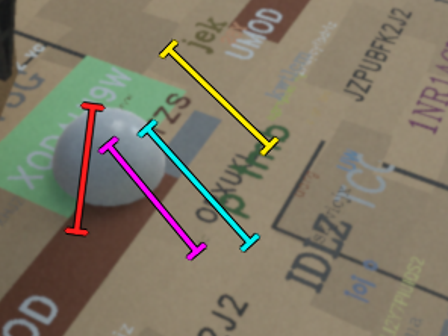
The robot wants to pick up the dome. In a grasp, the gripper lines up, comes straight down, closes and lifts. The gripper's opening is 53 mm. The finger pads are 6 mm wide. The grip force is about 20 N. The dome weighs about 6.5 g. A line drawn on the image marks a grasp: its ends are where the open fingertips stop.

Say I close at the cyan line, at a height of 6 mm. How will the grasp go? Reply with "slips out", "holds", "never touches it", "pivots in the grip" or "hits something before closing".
hits something before closing
